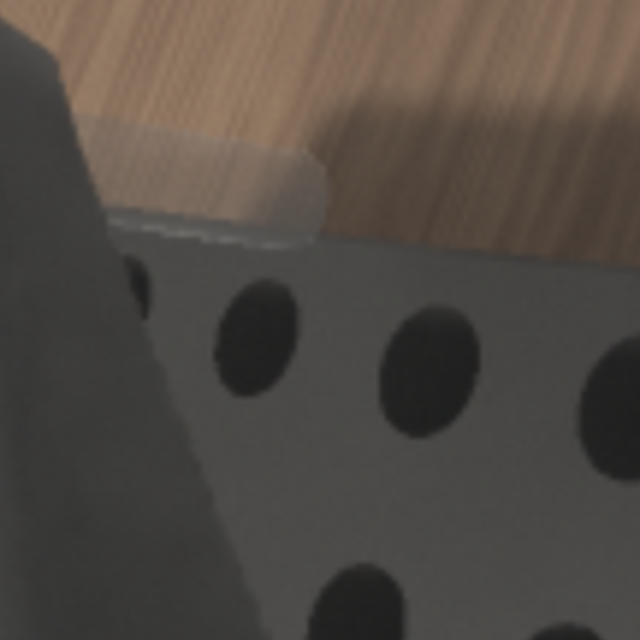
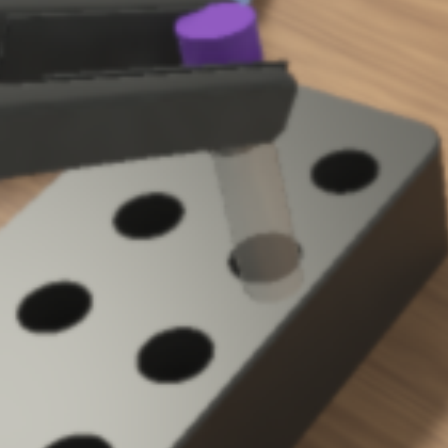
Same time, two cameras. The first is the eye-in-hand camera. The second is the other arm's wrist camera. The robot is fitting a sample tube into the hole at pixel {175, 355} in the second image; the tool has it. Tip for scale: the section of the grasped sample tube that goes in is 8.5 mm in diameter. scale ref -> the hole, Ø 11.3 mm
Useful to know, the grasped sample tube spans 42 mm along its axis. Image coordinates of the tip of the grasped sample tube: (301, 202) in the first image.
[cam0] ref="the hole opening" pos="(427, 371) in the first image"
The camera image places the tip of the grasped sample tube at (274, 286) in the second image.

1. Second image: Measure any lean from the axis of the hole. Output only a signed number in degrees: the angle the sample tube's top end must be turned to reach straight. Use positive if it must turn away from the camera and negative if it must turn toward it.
-10
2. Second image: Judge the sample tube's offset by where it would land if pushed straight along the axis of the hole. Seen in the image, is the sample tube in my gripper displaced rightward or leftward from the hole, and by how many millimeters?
Rightward, 15.5 mm
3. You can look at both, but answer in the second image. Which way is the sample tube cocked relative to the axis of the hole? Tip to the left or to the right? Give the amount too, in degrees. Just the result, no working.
right, 1°
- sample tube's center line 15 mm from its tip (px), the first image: (151, 178)
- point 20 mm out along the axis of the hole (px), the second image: (149, 253)
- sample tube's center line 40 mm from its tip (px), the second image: (218, 34)
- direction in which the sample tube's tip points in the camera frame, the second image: [0.10, 0.86, 0.50]
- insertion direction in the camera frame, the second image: [0.04, 0.78, 0.63]
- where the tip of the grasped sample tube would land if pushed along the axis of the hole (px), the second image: (283, 333)
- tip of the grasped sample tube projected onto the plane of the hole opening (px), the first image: (377, 227)
